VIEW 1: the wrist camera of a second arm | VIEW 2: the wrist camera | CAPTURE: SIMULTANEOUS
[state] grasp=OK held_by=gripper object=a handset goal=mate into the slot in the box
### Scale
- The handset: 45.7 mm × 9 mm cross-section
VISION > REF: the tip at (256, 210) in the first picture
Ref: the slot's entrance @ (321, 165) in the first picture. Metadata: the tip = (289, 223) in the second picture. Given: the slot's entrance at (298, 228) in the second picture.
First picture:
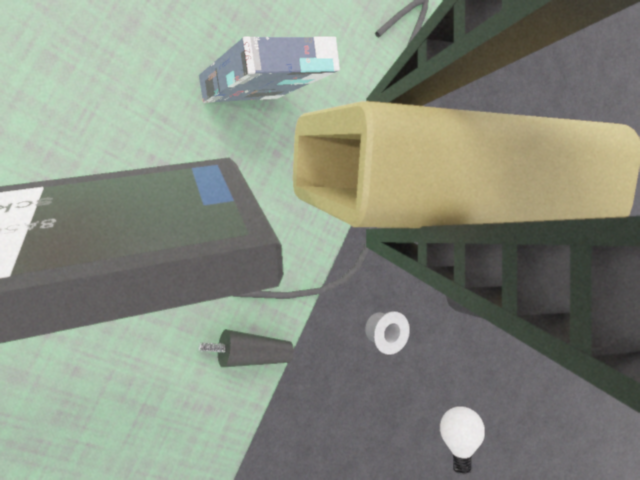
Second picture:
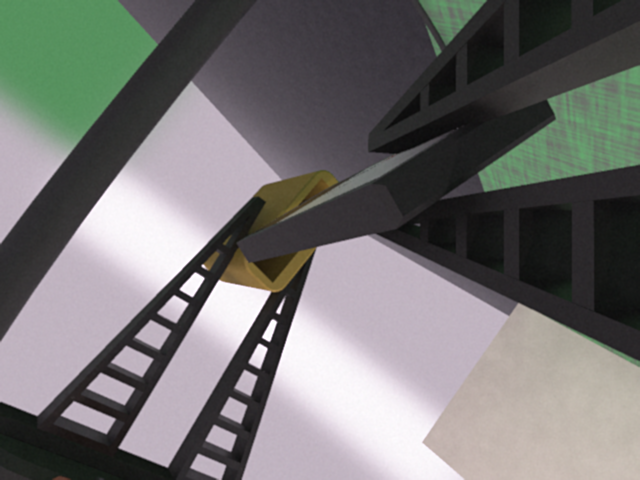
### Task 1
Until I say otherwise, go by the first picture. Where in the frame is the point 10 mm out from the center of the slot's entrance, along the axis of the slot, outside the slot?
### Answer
(279, 163)

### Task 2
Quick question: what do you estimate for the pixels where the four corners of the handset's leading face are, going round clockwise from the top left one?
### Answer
(236, 163), (282, 244), (283, 274), (238, 186)

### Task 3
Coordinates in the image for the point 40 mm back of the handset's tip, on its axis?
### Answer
(50, 243)

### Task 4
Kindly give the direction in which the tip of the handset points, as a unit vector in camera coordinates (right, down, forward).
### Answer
[0.95, -0.17, 0.28]

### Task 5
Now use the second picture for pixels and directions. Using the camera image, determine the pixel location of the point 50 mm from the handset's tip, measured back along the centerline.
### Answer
(340, 203)

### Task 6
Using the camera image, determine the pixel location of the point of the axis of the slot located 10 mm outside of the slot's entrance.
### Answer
(309, 228)

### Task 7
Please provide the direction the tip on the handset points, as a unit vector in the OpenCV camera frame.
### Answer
[-0.37, 0.10, 0.92]

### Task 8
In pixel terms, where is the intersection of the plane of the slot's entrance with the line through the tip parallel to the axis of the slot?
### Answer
(272, 225)

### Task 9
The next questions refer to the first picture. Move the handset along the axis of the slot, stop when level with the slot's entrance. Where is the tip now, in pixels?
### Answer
(327, 212)

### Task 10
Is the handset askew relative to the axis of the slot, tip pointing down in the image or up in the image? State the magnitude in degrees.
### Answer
up, 10°

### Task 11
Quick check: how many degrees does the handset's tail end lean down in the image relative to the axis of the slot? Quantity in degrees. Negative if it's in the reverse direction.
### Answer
10

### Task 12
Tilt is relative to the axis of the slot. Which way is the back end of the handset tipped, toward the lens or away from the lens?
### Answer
Toward the lens

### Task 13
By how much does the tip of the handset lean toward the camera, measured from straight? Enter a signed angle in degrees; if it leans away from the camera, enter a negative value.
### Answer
-2°

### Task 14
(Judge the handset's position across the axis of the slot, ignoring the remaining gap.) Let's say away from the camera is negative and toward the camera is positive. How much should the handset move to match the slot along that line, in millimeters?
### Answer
-6.5 mm

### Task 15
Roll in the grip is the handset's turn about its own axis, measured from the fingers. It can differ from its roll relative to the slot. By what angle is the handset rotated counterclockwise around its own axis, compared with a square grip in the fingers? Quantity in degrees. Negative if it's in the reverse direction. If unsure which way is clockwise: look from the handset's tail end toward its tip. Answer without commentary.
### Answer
31

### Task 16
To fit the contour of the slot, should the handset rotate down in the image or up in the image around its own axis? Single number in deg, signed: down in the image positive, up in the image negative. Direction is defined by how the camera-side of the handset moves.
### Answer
-17

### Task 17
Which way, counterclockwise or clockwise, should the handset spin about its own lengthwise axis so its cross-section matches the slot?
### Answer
counterclockwise

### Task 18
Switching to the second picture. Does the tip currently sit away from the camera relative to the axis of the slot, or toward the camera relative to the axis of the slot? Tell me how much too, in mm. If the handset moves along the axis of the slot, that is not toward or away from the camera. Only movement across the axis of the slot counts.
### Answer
toward, 12.1 mm

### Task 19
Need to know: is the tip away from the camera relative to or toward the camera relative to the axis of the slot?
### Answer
toward

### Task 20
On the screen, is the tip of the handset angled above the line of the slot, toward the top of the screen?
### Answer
No
